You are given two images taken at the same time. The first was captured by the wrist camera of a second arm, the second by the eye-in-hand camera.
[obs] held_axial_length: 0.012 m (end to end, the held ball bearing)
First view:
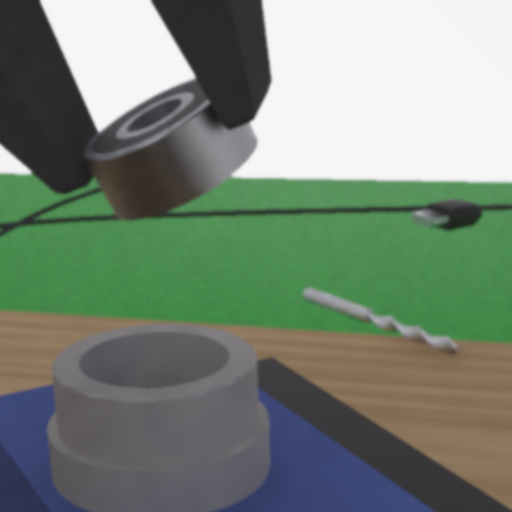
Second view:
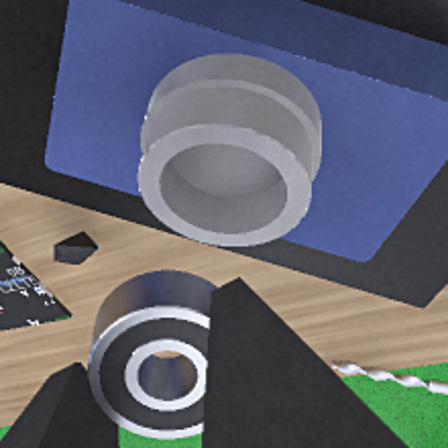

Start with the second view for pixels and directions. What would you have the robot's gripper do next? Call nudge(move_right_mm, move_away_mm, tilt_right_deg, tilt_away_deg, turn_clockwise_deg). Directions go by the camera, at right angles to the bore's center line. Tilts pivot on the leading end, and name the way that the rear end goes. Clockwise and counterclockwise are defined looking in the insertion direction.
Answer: nudge(5.9, -5.2, -8, 24, 0)
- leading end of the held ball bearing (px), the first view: (185, 175)
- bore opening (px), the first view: (153, 358)
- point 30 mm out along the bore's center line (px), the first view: (144, 202)
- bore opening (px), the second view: (222, 191)
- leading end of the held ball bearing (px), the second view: (167, 334)
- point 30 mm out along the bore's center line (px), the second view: (204, 303)
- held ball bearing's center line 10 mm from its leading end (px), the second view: (167, 368)
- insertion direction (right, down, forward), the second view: [0.18, -0.66, 0.73]
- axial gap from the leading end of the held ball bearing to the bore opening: 35 mm
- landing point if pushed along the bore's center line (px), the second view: (193, 201)
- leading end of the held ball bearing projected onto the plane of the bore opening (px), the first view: (193, 360)
